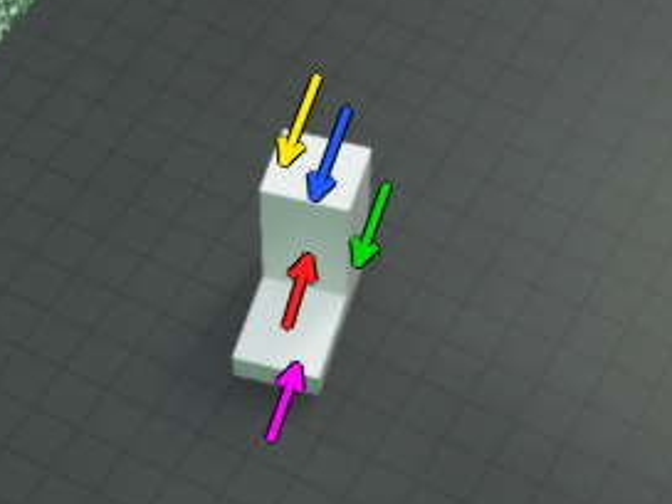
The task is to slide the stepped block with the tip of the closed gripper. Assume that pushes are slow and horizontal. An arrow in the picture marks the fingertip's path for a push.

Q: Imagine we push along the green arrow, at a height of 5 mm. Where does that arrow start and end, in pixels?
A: From [386, 186] to [358, 263]

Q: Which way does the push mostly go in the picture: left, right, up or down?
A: down

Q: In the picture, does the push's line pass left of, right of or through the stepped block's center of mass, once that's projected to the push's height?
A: Right of it

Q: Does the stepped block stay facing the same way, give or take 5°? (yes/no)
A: no
